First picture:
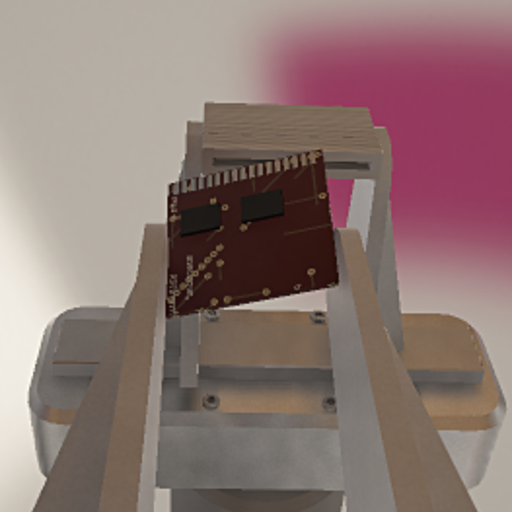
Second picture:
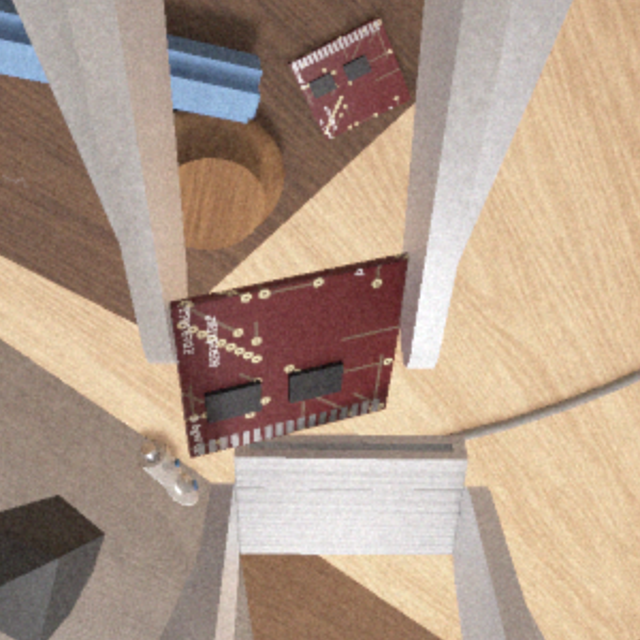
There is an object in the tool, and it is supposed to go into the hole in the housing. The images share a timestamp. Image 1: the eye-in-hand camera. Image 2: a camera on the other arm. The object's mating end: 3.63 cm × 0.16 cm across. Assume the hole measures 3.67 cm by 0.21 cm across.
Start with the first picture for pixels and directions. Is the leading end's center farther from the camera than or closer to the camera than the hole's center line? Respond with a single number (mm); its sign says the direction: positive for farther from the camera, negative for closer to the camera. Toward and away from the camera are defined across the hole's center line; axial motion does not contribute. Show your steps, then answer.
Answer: The first picture: leading end at (244, 168), hole at (292, 164)
The second picture: leading end at (289, 430), hole at (351, 446)
Let g be the gap along the axis, d the offset away from the first picture's camera, and s the offset to the right in the first picture
s ≈ -11.0 mm
In the first picture it looks -0.6 mm out along the axis: 0.5 g + 0.86 d + 0.05 s = -0.6
In the second picture it looks 2.2 mm out along the axis: 0.79 g - 0.6 d + 0.13 s = 2.2
Solving: g = 3.2 mm, d = -1.9 mm
Final answer: -1.9
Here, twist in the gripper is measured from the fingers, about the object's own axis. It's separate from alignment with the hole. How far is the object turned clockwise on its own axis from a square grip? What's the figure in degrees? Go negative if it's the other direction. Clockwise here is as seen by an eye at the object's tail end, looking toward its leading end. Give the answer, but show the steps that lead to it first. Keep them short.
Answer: Across its leading end, its midline runs from (169, 185) to (322, 150)
Square in the fingers, that would run from (164, 167) to (323, 169)
So it's rolled about 19° counterclockwise
Final answer: -19
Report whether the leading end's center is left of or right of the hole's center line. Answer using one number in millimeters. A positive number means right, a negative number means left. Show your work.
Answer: Leading end at (244, 168), hole at (292, 164)
Gap along the axis ≈ 3.2 mm
Pushed straight in, it lands at (244, 161)
Its miss has a component of 47.5 px left
Scale that way ≈ 4.33 px/mm
Offset = 47.5 / 4.33 = 11.0 mm
Final answer: -11.0
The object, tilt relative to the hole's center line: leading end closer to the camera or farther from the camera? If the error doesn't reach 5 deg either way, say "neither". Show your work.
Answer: If it were straight, the object would be seen about 30° from end-on
It's seen about 47° from end-on
Its tail end leans 47 - 30 = 17° farther from the camera, so its leading end points closer to the camera
Final answer: closer
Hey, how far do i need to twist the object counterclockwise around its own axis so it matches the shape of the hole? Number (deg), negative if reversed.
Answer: -20
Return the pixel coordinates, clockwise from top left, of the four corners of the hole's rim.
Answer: (212, 158), (371, 162), (370, 170), (212, 165)
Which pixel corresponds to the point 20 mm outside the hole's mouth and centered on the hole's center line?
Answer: (298, 211)
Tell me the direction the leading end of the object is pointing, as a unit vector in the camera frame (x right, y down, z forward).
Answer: [-0.03, -0.77, 0.63]
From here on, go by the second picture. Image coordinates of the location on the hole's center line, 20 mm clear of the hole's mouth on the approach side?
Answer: (356, 351)
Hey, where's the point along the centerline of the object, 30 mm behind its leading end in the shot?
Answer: (292, 309)
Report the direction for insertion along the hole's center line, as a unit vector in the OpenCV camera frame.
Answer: [-0.04, 0.76, 0.65]
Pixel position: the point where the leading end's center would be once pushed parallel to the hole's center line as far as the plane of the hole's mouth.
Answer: (289, 444)
